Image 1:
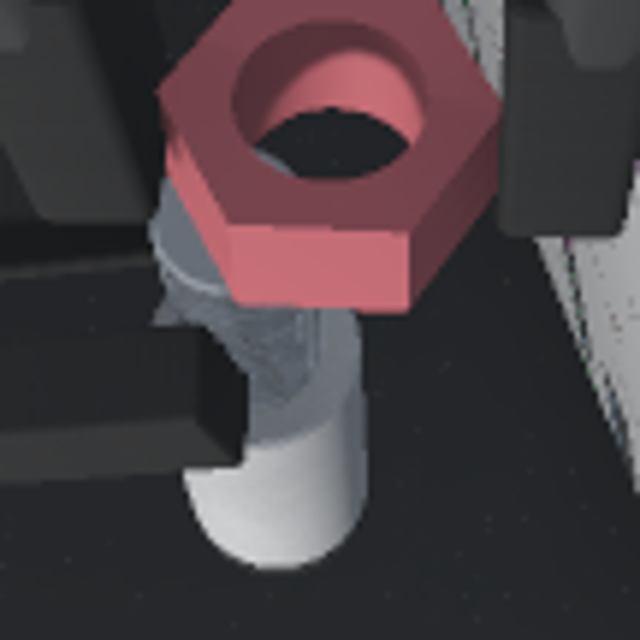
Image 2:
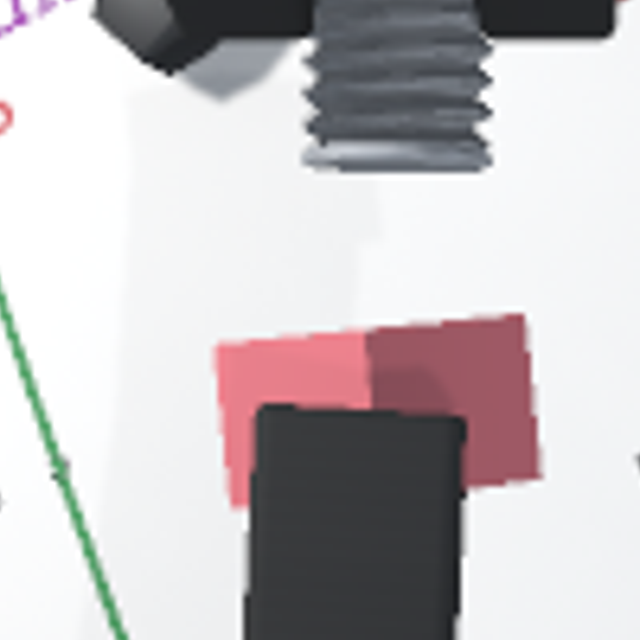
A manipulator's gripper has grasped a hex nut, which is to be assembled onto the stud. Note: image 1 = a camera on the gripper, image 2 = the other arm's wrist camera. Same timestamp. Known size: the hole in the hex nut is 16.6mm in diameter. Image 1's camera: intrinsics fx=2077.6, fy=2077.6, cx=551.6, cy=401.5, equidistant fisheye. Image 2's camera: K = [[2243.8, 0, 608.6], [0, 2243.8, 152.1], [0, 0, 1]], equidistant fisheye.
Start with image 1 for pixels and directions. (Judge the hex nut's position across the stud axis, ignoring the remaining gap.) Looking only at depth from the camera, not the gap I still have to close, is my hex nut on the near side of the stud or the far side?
It's on the near side.
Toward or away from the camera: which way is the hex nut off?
Toward the camera
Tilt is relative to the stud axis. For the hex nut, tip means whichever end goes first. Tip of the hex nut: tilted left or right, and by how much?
Left by 2°
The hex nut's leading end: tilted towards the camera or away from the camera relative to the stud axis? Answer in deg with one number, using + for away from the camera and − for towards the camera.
-6
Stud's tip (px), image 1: (229, 216)
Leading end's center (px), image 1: (332, 184)
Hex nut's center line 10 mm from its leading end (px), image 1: (330, 122)
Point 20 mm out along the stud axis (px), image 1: (212, 121)
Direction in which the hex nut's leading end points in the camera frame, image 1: [-0.08, 0.44, 0.89]
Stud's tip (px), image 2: (396, 167)
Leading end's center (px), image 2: (373, 328)
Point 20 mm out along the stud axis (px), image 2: (392, 417)
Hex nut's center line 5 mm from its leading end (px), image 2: (379, 387)
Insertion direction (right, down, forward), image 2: [0.01, -1.00, 0.08]
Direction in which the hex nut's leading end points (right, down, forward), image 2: [-0.10, -0.99, 0.07]
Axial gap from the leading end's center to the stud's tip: 12.9 mm
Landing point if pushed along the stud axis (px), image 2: (375, 175)
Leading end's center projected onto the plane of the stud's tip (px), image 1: (336, 242)
